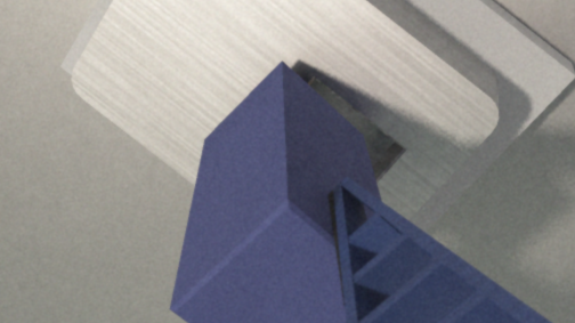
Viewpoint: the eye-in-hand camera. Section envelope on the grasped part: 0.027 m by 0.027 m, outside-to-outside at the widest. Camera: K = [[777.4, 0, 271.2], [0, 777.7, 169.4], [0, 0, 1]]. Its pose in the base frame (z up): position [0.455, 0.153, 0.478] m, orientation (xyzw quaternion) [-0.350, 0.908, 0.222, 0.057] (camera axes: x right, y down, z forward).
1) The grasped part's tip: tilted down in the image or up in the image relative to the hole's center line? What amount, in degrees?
up, 3°
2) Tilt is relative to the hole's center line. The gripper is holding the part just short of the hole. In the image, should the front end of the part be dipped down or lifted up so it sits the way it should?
down
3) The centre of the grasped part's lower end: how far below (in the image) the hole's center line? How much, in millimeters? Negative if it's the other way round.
-6.2
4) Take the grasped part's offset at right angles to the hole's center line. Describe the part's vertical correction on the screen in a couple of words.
Move it down
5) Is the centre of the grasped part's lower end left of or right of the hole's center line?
left
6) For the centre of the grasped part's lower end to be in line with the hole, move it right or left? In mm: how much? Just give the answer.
right, 9.3 mm
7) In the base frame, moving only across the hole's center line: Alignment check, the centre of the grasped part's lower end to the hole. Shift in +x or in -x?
-x
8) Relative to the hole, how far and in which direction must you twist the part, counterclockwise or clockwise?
Twist it 9° counterclockwise.
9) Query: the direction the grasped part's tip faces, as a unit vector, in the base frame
[0.23, 0.13, -0.96]
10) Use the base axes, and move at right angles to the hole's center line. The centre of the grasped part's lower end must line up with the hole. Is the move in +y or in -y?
-y
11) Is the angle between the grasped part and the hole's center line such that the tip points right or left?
left
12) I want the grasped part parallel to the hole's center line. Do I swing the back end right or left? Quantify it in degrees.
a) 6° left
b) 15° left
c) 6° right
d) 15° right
b
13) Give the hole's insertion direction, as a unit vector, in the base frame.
[0.00, 0.00, -1.00]
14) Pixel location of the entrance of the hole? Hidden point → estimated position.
(325, 154)
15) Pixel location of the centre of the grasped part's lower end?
(283, 135)
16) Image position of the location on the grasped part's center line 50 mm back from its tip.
(287, 239)
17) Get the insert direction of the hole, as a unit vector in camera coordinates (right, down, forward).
[0.26, -0.36, 0.90]
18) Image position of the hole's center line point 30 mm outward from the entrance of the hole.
(298, 203)
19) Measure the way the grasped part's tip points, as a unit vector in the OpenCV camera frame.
[0.00, -0.42, 0.91]
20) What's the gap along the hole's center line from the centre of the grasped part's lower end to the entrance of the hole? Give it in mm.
6.0 mm
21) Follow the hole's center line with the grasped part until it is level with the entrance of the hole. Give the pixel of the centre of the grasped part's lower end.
(289, 128)
